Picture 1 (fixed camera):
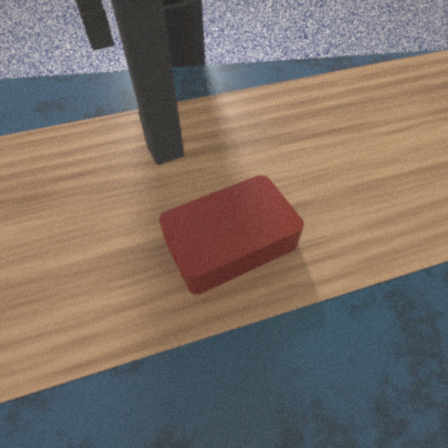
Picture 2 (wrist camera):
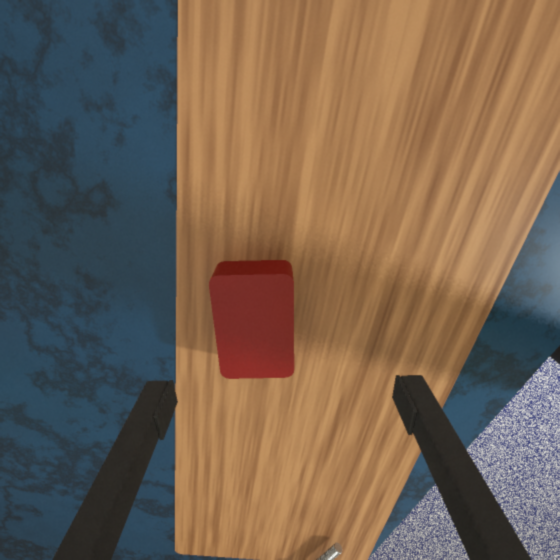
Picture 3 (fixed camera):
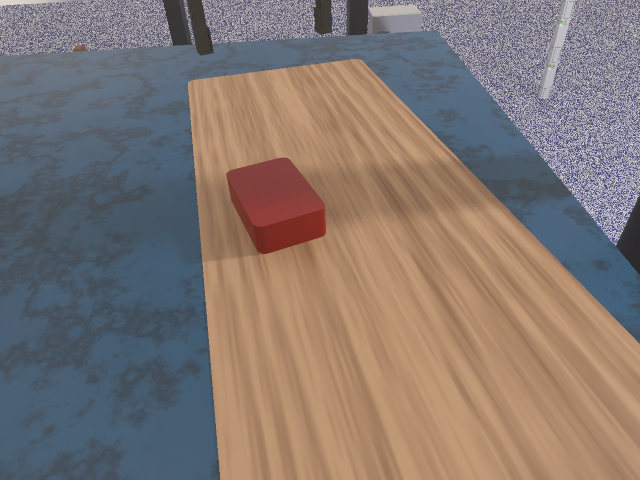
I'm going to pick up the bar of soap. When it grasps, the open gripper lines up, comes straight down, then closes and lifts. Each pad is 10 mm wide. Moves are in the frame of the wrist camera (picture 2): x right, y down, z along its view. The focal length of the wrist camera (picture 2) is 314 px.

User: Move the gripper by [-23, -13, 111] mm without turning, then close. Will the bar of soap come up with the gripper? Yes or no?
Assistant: Yes

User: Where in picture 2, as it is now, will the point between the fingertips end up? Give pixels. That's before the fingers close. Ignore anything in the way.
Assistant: [249, 314]
